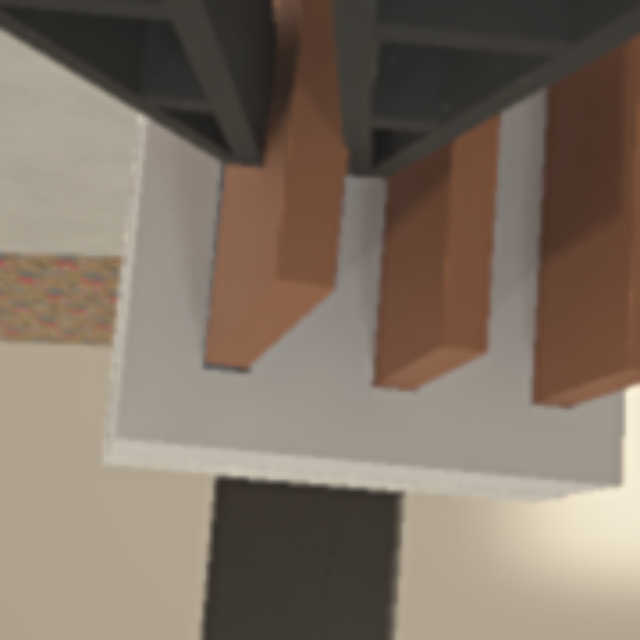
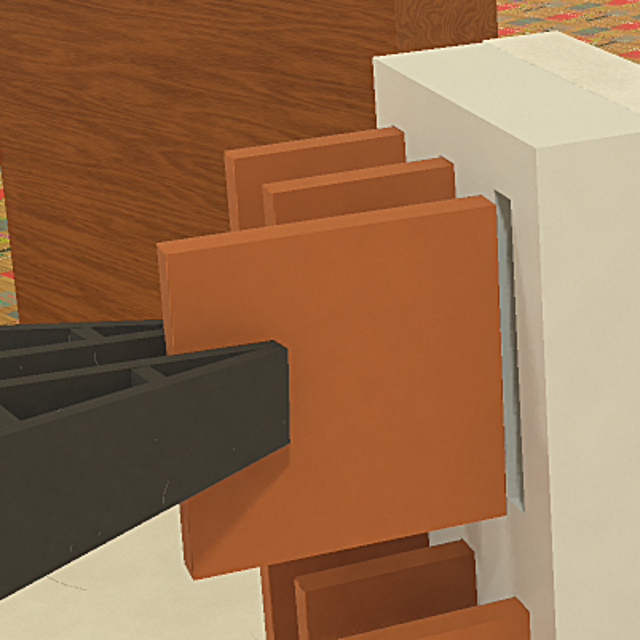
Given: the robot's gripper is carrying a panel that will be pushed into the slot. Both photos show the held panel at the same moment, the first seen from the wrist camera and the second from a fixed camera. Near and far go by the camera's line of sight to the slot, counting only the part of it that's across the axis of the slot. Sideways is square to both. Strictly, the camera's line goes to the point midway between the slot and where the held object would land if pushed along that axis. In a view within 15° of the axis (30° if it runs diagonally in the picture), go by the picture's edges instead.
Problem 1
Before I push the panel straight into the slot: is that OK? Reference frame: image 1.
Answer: Yes. It's lined up and straight, so guide it straight in.
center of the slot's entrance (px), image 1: x=243, y=184
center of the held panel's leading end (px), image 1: x=245, y=179
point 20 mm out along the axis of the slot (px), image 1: x=265, y=139
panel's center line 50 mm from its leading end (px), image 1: x=322, y=40
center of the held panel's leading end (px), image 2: x=495, y=357
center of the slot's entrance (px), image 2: x=509, y=354
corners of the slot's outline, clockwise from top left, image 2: x=494, y=189, x=510, y=199, x=525, y=515, x=509, y=499
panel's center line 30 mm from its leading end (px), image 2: x=320, y=388
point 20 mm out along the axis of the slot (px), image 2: x=396, y=376
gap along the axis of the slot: 2.6 mm
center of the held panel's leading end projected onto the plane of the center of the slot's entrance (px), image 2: x=509, y=354
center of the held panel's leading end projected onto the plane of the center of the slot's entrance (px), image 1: x=243, y=184
